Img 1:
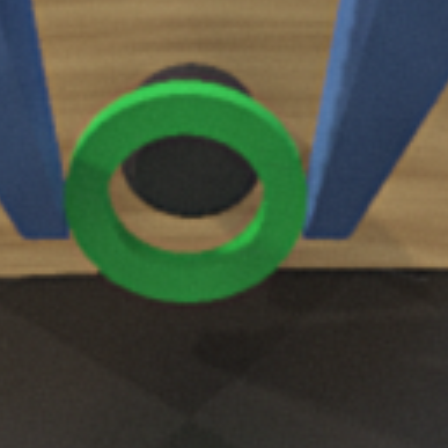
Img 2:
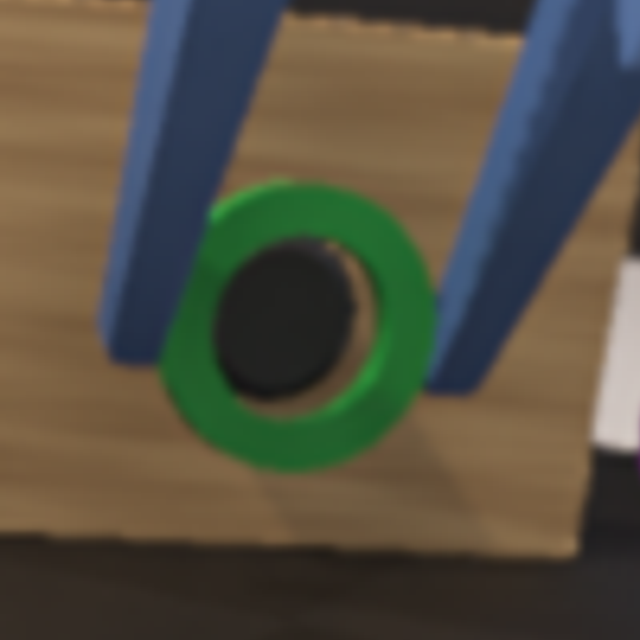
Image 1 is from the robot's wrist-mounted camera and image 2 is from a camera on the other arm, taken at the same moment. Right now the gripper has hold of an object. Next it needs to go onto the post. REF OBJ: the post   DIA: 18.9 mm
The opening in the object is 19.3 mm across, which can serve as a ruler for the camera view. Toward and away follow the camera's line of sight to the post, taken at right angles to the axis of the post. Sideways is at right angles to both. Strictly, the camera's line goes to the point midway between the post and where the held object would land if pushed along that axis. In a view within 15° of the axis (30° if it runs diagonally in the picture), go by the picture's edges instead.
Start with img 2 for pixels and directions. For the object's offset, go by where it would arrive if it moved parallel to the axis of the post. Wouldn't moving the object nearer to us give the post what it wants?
No
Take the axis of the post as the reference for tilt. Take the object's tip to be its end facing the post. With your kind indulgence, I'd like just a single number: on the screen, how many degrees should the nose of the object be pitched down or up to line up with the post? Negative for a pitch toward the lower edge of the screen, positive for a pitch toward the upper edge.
+3°
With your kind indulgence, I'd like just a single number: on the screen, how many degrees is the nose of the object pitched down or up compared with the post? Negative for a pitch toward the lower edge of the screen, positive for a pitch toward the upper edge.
-3°
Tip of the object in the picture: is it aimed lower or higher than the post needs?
lower
